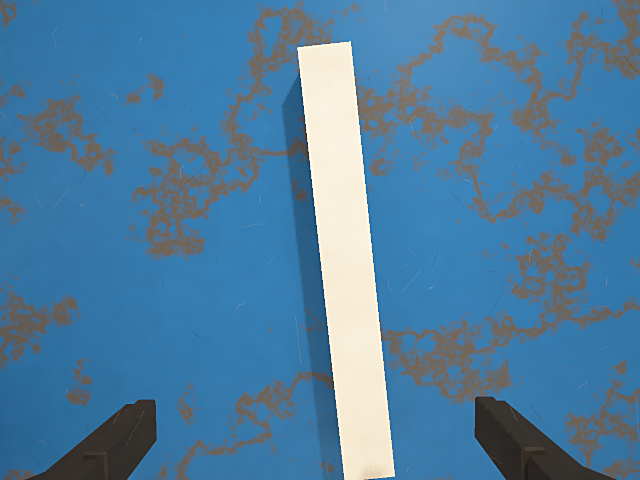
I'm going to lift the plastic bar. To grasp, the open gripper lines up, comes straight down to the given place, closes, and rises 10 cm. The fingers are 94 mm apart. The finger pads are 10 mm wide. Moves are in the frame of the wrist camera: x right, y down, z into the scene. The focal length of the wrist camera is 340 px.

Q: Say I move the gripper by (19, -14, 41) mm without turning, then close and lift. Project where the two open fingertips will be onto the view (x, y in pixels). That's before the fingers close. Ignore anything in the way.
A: (248, 333) and (474, 331)

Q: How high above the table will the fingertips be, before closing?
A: 45 mm

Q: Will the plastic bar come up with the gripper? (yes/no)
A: no
